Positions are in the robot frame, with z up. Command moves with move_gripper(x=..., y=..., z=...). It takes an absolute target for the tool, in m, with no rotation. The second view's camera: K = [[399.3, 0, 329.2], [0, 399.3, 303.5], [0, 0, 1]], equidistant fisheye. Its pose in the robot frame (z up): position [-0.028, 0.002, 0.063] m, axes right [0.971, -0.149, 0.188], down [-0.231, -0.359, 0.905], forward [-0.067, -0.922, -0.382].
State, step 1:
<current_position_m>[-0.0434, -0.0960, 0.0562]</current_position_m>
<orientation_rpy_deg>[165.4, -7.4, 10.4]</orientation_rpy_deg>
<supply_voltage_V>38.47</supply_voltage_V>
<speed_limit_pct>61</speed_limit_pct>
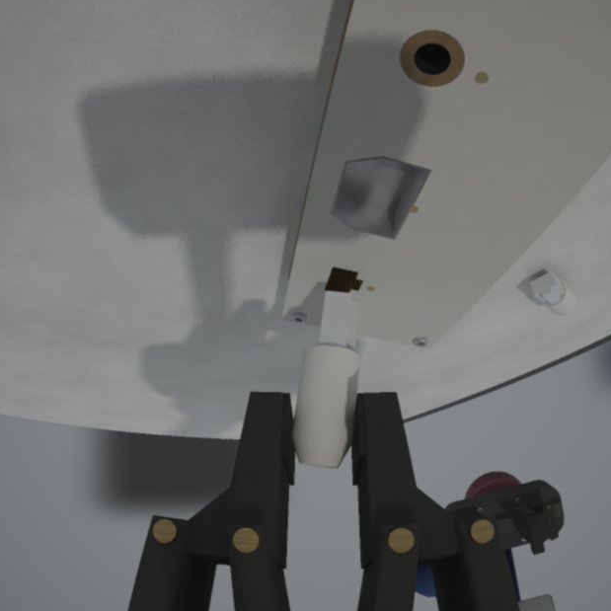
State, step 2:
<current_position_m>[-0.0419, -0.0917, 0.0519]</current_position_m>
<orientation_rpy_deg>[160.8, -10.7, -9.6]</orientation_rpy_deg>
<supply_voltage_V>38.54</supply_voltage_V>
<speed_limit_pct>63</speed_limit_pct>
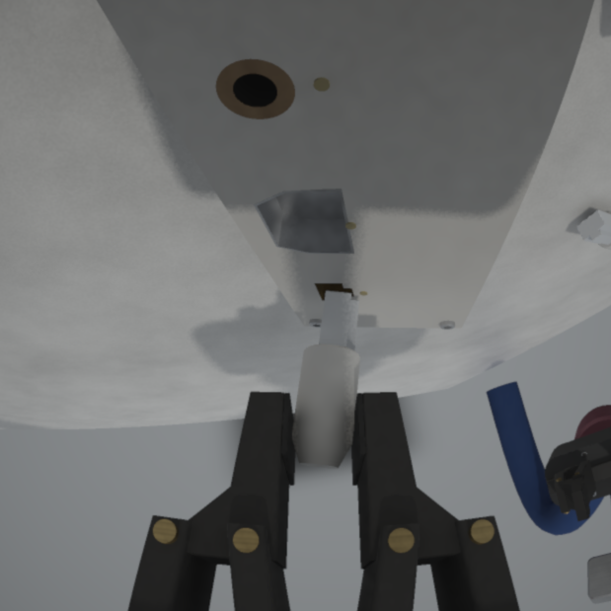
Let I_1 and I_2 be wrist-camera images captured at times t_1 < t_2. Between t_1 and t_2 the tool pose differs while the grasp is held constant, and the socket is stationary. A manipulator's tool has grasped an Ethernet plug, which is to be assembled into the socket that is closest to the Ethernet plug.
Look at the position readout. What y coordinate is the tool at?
-0.0917
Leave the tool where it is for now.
move_gripper(x=-0.0419, y=-0.0917, z=0.0519)
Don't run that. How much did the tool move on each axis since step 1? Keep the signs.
[0.0015, 0.0043, -0.0043]
